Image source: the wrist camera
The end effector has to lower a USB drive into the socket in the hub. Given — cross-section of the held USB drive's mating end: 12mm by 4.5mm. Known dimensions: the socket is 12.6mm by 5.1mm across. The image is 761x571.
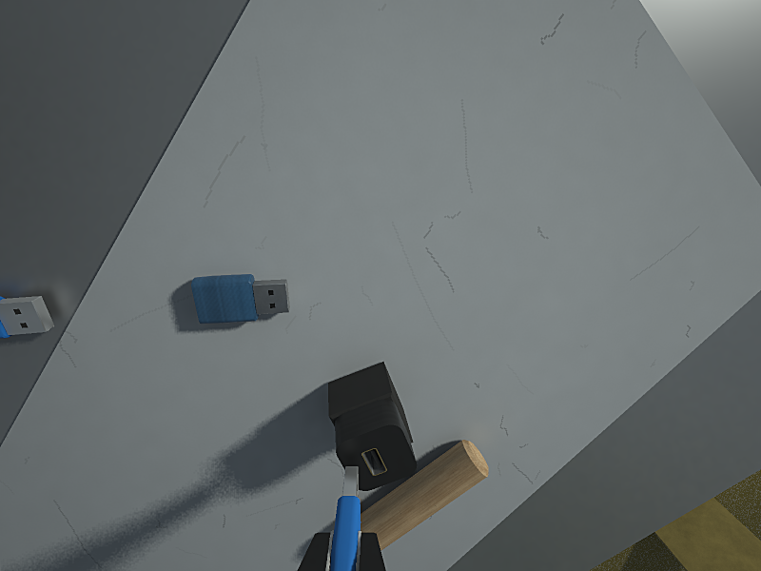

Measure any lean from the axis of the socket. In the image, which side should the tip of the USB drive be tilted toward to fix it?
Left

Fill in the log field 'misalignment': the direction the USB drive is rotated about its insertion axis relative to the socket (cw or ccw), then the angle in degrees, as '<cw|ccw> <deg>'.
cw 19.2

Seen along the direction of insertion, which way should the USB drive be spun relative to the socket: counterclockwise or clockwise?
It should be spun counterclockwise.

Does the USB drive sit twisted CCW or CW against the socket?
It sits twisted 19.2° CW.

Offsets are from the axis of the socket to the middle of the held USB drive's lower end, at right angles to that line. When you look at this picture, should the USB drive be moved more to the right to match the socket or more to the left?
right

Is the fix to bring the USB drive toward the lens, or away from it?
Toward the lens, 2.2 mm.

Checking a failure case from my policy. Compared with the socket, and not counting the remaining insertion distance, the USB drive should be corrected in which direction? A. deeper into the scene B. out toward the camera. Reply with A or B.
B

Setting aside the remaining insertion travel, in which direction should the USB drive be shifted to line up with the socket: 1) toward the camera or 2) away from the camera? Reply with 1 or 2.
1

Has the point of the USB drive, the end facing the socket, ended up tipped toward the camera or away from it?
Away from it

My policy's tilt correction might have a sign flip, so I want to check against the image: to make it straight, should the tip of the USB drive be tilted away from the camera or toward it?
The tip should be tilted toward the camera.

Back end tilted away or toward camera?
toward
